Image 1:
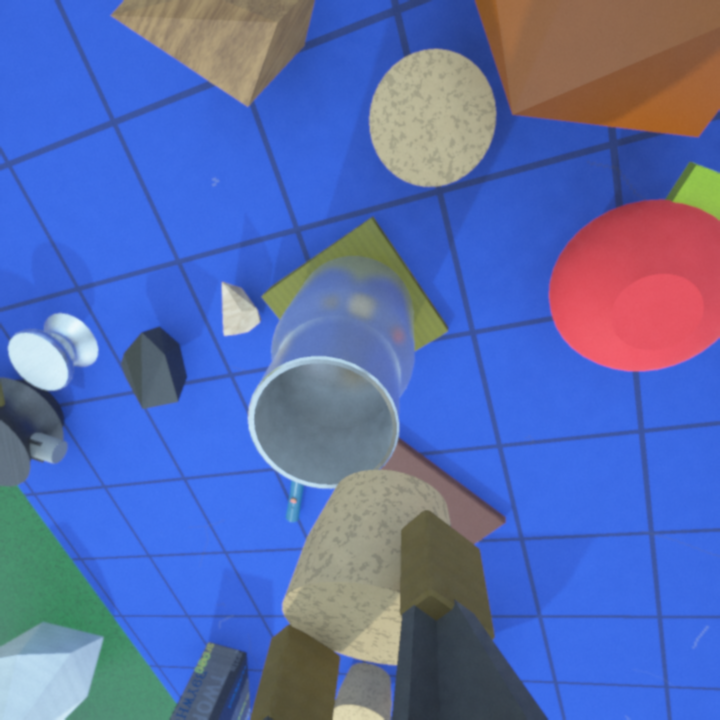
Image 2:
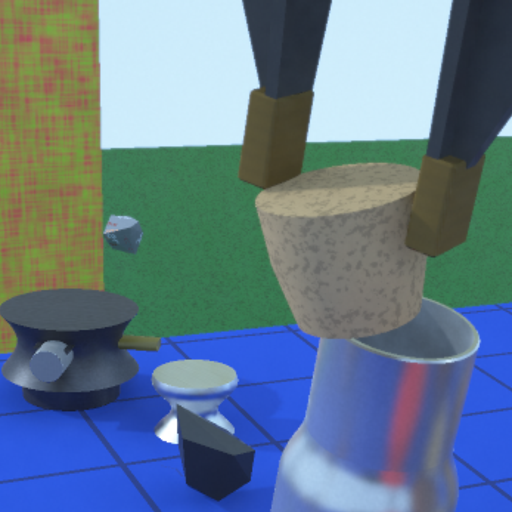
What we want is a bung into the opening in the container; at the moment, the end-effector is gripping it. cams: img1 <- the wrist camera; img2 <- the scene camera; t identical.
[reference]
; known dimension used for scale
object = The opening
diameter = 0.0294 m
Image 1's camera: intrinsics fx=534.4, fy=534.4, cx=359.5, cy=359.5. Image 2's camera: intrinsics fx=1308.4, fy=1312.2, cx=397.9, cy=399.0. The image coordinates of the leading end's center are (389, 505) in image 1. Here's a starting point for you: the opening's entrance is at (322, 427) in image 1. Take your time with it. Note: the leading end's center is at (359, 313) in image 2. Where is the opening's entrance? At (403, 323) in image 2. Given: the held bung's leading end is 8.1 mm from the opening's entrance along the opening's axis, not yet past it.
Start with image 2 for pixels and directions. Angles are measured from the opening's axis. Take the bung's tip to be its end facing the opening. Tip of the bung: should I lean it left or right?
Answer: Left.
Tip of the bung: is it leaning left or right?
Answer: Right.
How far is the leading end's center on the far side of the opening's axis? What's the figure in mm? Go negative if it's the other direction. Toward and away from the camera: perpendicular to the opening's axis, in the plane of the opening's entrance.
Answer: -17.5
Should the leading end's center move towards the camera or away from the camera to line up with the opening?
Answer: Away
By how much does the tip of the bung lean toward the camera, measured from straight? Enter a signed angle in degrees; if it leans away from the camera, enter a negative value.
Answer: 1.6°
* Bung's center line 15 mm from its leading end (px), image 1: (378, 575)
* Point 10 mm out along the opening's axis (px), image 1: (315, 453)
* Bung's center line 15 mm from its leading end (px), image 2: (347, 237)
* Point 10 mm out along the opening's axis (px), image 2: (413, 278)
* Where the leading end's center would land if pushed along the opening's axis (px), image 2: (351, 351)
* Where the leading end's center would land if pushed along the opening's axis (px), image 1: (391, 481)
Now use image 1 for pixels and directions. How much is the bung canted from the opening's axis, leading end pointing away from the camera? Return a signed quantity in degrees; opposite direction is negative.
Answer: -18.4
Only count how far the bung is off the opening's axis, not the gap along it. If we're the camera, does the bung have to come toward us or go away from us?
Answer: toward us
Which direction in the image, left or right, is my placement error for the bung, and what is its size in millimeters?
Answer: Right, 16.2 mm
